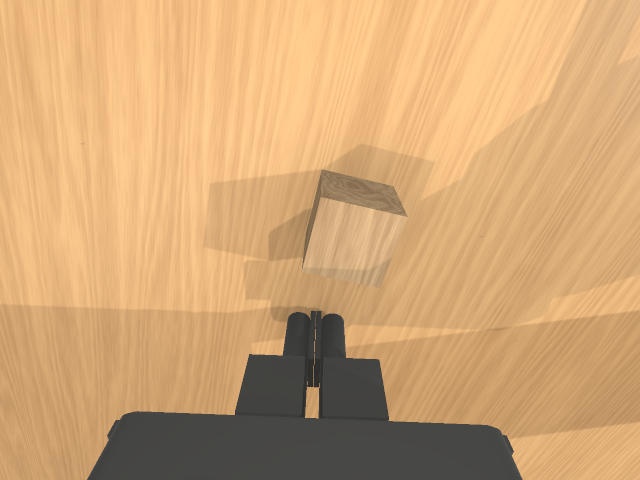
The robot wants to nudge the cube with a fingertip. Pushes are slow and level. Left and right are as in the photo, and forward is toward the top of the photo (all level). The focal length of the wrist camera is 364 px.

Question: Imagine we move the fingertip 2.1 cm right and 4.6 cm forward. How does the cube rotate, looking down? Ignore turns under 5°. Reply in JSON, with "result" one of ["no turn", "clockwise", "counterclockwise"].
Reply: {"result": "counterclockwise"}

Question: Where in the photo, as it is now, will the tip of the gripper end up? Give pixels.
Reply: [368, 237]

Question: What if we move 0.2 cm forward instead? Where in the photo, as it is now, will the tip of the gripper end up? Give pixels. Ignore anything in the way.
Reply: [315, 322]

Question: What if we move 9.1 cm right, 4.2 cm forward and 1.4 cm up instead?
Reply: [560, 264]
